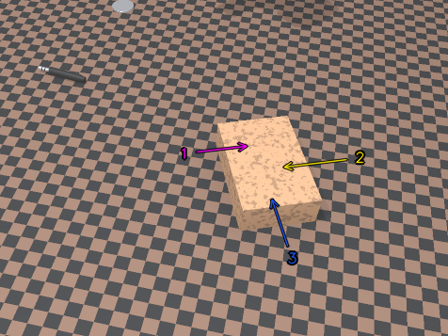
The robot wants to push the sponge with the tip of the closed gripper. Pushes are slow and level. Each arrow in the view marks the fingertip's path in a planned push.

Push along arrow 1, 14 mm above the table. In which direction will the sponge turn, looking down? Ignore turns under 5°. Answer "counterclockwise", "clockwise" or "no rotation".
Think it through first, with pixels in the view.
The push goes from [196, 151] to [246, 146].
In the view, it goes mostly right.
The center of mass is at [264, 170].
The push's line passes above the center of mass.
Pushing right, above the center of mass, turns it clockwise.
Answer: clockwise
